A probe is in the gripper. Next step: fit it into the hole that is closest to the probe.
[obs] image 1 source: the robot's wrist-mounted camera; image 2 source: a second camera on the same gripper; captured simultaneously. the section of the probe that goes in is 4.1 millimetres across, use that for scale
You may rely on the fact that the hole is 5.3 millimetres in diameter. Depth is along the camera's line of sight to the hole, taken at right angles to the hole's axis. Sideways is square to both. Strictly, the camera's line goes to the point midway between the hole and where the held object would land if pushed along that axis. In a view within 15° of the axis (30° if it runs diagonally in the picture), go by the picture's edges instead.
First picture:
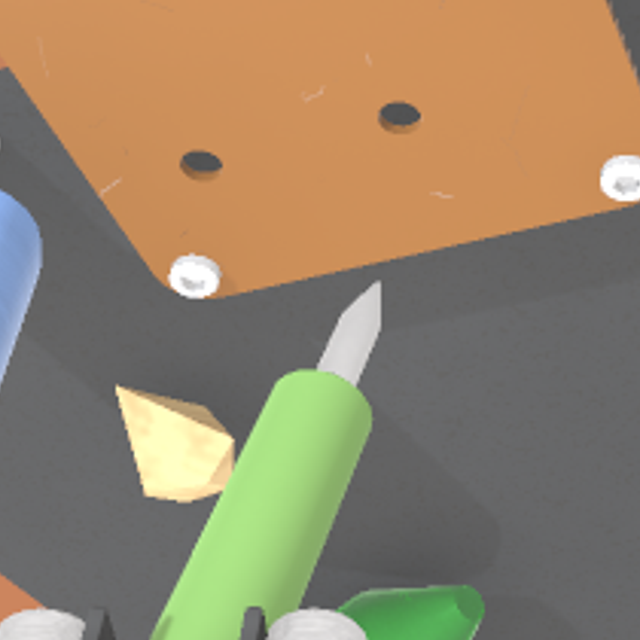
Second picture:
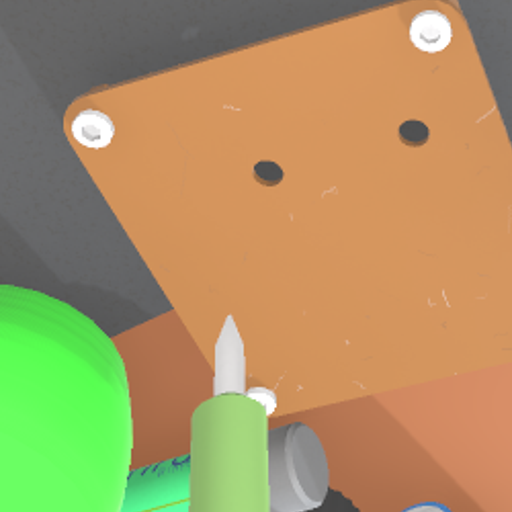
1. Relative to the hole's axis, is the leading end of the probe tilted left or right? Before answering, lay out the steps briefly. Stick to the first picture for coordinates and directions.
Leading end at (378, 283)
30 mm back along its center line: (280, 501)
If it were straight, that would be at (344, 536)
The difference has a component of 67.9 px left
At about 11.39 px/mm, that's 67.9 / 11.39 = 6.0 mm
Its tail end leans asin(6.0 / 30) = 12° that way, so its leading end points right
Answer: Right
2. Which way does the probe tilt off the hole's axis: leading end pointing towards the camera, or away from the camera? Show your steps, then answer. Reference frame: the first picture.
If it were straight, the probe would be seen about 48° from end-on
It's seen about 43° from end-on
Its tail end leans 48 - 43 = 5° towards the camera, so its leading end points away from the camera
Answer: Away
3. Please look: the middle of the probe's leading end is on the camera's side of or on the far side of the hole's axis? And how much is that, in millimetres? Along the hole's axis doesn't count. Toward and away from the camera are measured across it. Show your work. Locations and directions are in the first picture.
The first picture: leading end at (378, 283), hole at (399, 118)
The second picture: leading end at (229, 316), hole at (267, 173)
Let g be the gap along the axis, d the offset away from the first picture's camera, and s the offset to the right in the first picture
s ≈ 0.0 mm
In the first picture it looks 17.2 mm out along the axis: 0.67 g + 0.74 d = 17.2
In the second picture it looks 21.9 mm out along the axis: 0.58 g - 0.8 d + 0.16 s = 21.9
Solving: g = 31.0 mm, d = -4.9 mm
Answer: Camera's side, 4.9 mm
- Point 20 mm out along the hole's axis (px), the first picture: (383, 239)
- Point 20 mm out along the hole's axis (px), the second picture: (245, 244)
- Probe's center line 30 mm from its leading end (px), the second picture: (229, 490)
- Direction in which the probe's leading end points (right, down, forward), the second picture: [-0.18, -0.66, 0.73]
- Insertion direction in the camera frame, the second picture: [0.00, -0.56, 0.83]
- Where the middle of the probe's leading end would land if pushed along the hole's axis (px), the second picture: (266, 197)
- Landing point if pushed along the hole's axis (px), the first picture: (404, 87)
